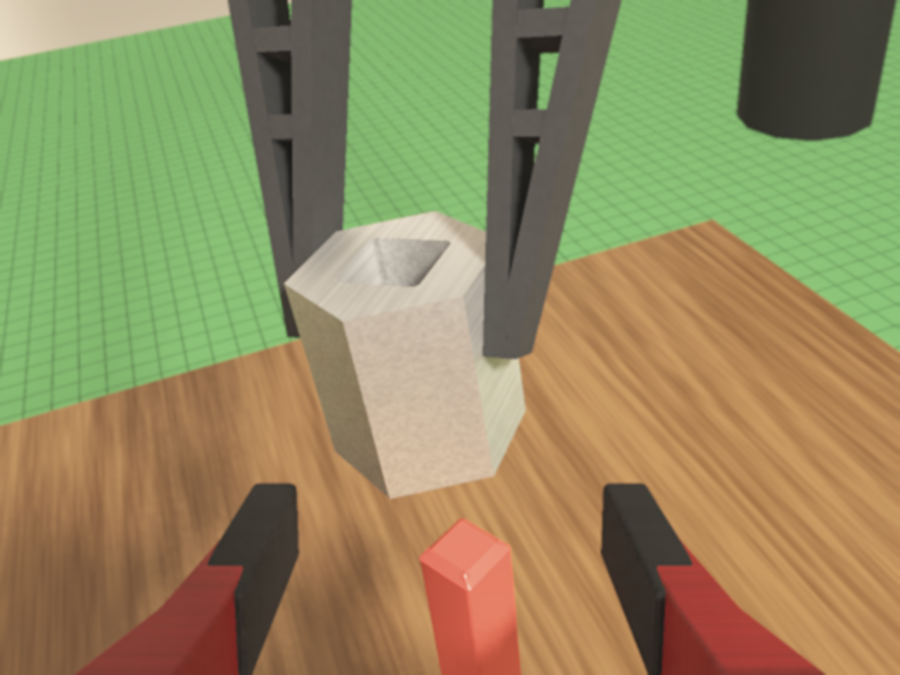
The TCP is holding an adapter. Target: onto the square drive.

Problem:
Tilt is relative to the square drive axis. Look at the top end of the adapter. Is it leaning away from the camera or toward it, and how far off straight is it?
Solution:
Away from the camera, 3 degrees
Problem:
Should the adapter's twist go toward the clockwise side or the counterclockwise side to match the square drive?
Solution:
clockwise
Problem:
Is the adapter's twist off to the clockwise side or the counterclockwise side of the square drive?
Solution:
counterclockwise
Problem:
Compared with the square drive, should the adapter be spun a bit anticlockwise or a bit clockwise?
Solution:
clockwise
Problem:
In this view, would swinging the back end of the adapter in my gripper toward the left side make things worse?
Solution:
Yes
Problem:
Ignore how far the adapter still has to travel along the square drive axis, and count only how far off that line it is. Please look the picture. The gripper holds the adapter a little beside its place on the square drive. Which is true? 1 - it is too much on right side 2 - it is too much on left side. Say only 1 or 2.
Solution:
2
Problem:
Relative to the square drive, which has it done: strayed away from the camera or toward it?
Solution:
toward
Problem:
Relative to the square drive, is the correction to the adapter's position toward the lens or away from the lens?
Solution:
Away from the lens
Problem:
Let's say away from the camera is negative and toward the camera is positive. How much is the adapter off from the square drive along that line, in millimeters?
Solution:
+1.8 mm
